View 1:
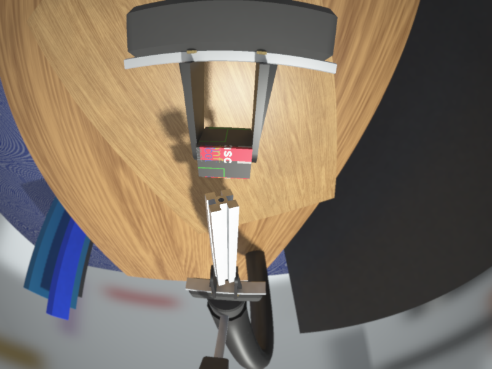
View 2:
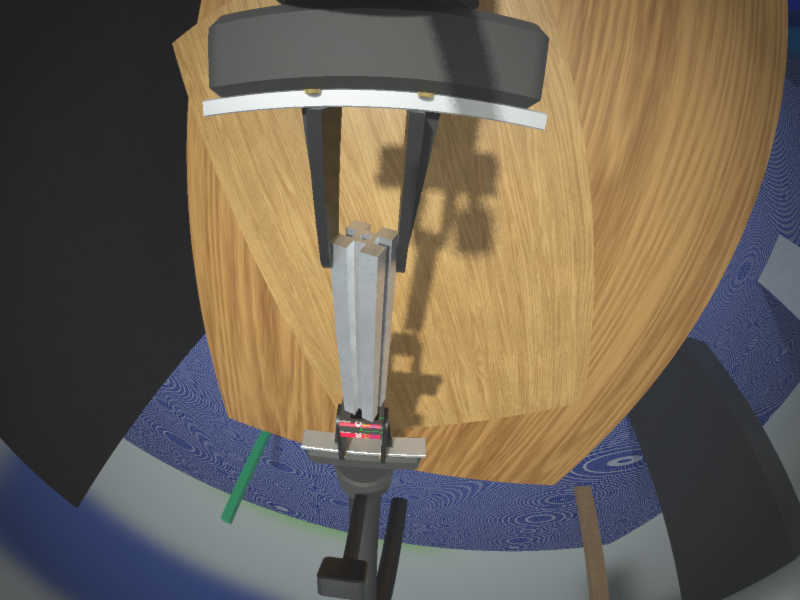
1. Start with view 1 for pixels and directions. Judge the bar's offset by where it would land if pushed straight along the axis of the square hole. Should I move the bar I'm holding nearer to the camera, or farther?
I should move it farther.
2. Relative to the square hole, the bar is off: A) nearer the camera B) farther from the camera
A
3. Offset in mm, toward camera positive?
10 mm
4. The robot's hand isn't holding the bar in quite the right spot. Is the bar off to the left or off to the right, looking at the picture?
It's off to the left.
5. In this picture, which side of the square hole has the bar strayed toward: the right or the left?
It has strayed toward the left.
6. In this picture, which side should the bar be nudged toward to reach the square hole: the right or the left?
It should be nudged toward the right.
